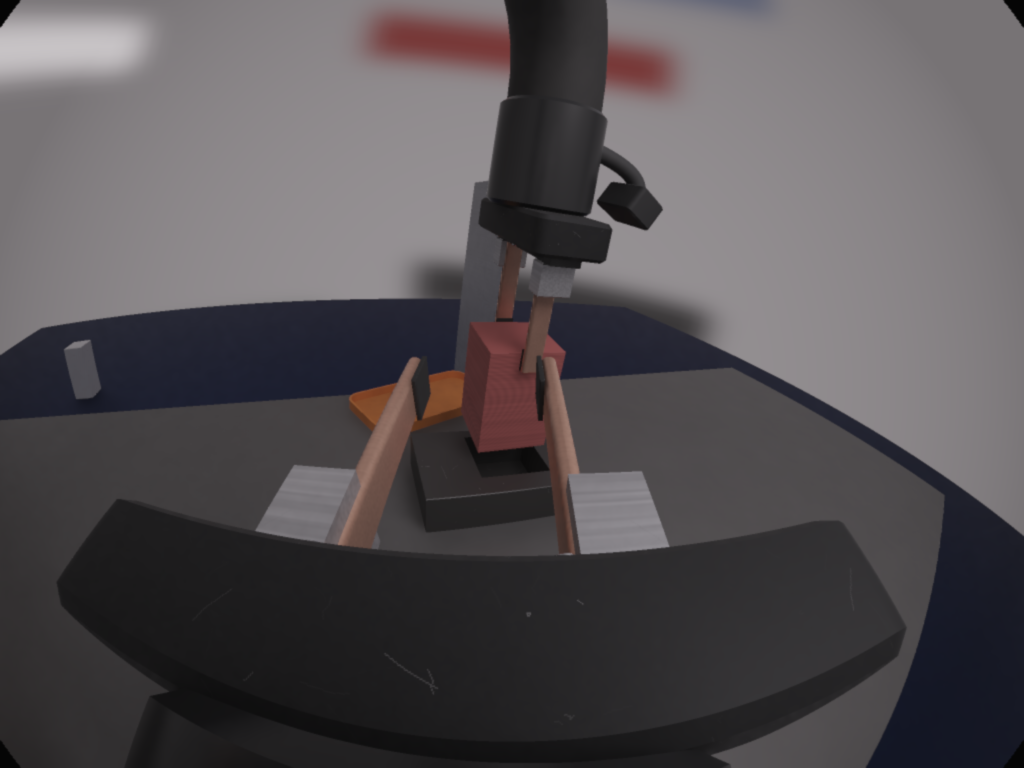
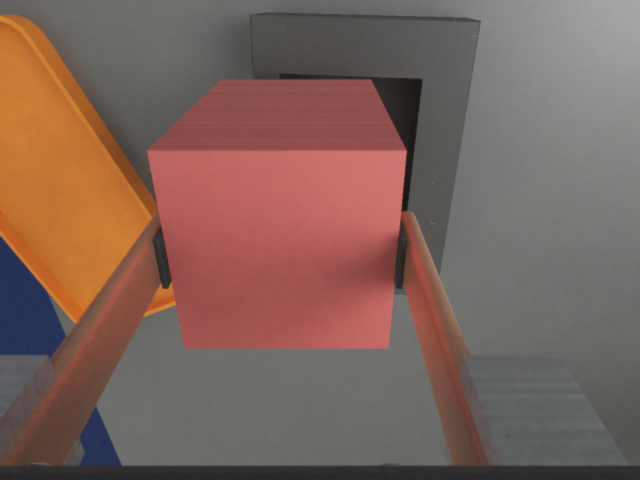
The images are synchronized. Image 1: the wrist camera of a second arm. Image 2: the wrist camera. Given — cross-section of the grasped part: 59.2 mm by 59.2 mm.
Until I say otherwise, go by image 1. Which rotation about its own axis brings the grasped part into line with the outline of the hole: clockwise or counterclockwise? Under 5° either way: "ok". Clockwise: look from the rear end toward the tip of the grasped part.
ok

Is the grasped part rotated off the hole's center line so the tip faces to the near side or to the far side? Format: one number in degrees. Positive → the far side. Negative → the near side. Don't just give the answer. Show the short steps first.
If it were straight, the grasped part would be seen about 60° from end-on
It's seen about 54° from end-on
Its rear end leans 60 - 54 = 6° to the near side, so its tip points to the far side
So: 6

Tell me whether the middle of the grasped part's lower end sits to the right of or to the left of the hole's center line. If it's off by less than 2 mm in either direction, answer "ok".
left

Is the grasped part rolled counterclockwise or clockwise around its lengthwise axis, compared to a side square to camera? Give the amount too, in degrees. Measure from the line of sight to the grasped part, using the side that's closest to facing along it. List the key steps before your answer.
Across its tip, its midline runs from [468, 430] to [531, 425]
Square to the camera, that would run from [468, 422] to [533, 433]
So it's rolled about 24° counterclockwise
So: counterclockwise, 24°

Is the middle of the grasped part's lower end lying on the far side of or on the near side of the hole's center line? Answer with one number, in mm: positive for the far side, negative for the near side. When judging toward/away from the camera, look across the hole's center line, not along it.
18.8

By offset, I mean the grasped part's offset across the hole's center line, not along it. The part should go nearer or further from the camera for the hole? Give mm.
Nearer, 18.8 mm.
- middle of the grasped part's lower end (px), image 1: [500, 428]
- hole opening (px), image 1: [505, 453]
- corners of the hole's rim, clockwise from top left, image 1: [464, 437], [525, 433], [550, 470], [481, 477]
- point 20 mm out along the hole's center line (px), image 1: [508, 434]
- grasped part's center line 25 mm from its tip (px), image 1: [504, 404]
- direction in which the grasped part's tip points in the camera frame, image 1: [-0.14, 0.86, 0.49]
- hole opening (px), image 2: [346, 146]
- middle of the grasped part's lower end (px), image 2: [297, 152]
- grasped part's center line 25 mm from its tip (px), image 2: [294, 173]
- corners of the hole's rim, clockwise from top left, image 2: [279, 73], [422, 78], [407, 211], [282, 204]
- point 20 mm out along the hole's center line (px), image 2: [344, 160]
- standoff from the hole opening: 14.0 mm
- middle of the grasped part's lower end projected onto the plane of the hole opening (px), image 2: [302, 143]
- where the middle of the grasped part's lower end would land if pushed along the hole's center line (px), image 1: [499, 441]
